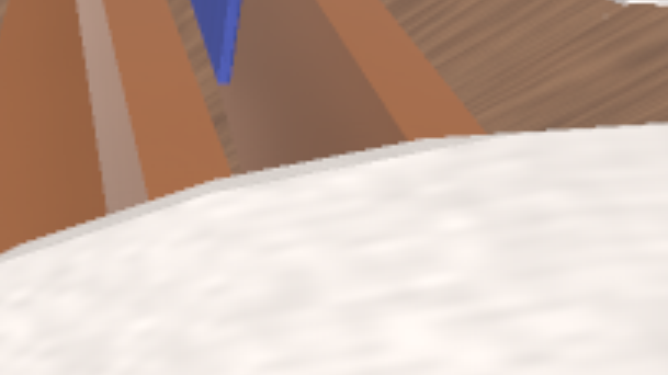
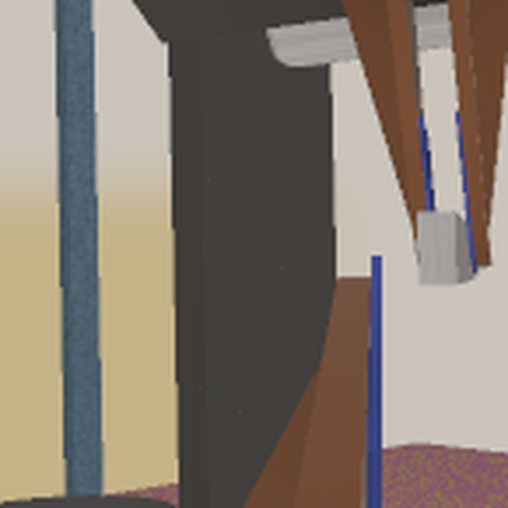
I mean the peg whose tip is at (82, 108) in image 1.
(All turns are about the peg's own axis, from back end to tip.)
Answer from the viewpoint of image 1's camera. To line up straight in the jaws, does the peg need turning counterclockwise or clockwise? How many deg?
clockwise, 5 deg
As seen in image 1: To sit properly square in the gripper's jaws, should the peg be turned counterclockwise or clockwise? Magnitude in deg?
clockwise, 5 deg
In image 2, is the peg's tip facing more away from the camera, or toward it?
toward
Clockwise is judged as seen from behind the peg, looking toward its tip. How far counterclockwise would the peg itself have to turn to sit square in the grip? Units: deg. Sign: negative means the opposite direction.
-5
